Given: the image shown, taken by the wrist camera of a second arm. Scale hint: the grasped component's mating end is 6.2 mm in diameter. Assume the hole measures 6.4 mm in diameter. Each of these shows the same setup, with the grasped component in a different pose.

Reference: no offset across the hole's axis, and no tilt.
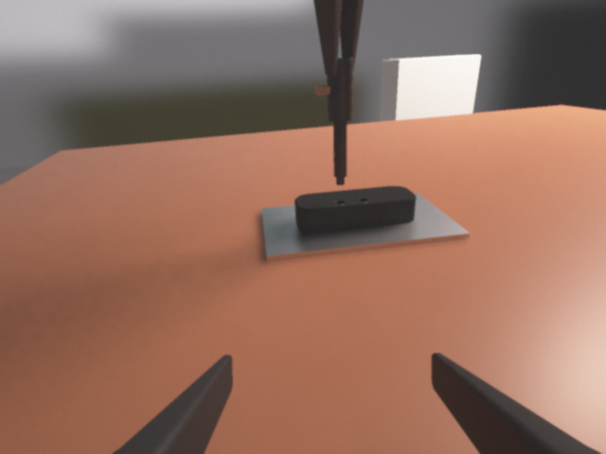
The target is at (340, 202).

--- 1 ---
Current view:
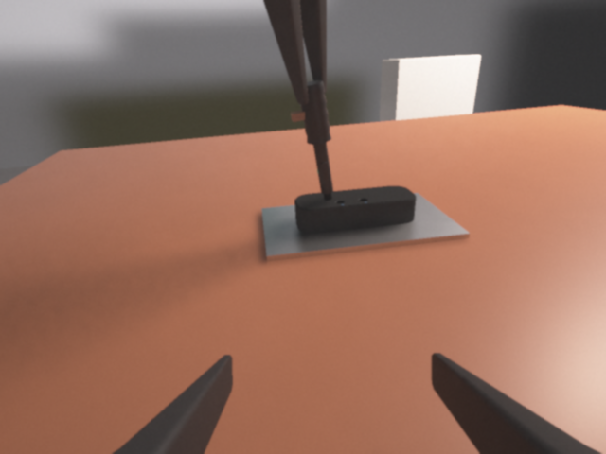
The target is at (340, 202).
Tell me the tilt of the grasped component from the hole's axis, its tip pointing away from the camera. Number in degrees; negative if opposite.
5.0

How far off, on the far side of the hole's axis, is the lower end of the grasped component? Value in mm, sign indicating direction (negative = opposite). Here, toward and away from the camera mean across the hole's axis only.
5.0

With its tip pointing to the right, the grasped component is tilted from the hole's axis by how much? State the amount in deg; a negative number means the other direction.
7.0
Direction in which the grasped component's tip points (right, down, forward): [0.18, 0.85, 0.49]
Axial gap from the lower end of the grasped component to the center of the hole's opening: 1.0 mm

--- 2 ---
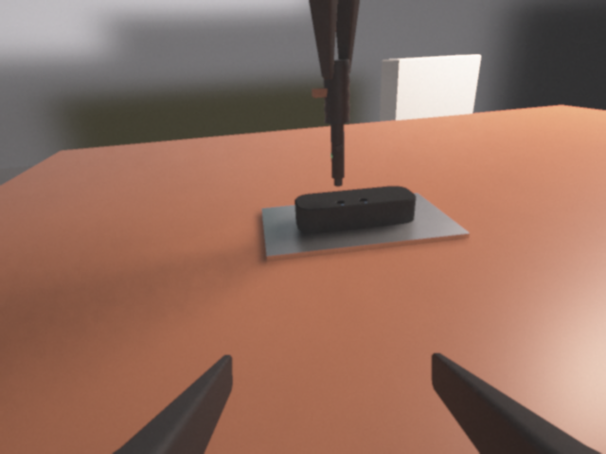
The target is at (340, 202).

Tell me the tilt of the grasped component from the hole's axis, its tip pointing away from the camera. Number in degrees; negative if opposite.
0.9

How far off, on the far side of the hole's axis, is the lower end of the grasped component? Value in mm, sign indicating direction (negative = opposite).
1.0

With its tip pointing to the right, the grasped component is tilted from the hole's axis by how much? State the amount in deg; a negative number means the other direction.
0.5
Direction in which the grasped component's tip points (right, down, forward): [0.06, 0.90, 0.44]
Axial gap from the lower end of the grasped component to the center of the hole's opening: 12.5 mm

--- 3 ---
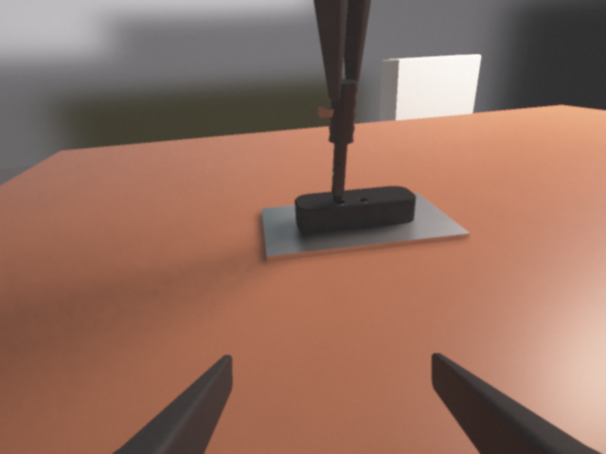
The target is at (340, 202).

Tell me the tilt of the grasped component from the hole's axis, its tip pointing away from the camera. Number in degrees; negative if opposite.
5.6

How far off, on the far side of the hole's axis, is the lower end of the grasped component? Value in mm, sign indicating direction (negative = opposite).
0.3

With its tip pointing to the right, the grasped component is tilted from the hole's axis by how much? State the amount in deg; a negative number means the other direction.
-3.6
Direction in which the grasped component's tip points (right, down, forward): [-0.01, 0.86, 0.52]
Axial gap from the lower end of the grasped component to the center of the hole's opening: 1.3 mm

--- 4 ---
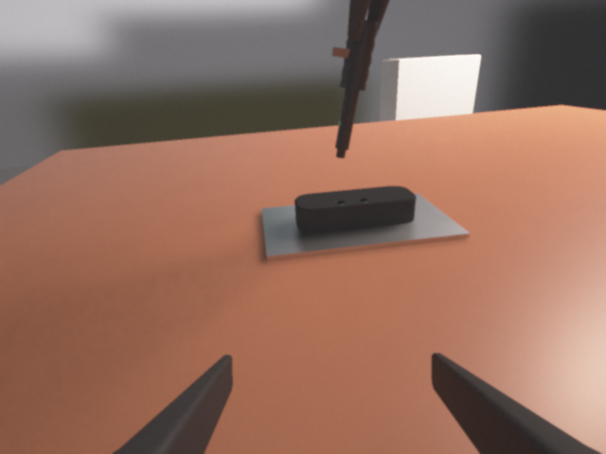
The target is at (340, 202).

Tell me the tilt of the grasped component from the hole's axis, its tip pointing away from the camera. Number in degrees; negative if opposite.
1.1

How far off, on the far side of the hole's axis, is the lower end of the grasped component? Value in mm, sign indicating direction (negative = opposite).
-2.3

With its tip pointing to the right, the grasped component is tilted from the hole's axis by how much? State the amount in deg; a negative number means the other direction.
-10.1
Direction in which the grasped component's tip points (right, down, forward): [-0.13, 0.88, 0.46]
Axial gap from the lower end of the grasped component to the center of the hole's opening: 33.5 mm

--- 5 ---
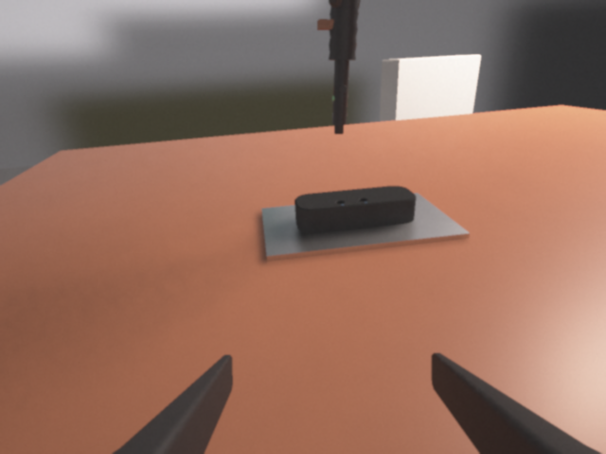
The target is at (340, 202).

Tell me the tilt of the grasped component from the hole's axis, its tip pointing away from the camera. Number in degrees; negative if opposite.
-2.9

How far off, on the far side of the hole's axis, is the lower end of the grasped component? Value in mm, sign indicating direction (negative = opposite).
-1.5

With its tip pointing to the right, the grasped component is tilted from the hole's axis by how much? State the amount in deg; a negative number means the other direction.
-2.9
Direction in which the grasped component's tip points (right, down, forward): [-0.01, 0.92, 0.39]
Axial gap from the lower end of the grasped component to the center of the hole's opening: 49.0 mm
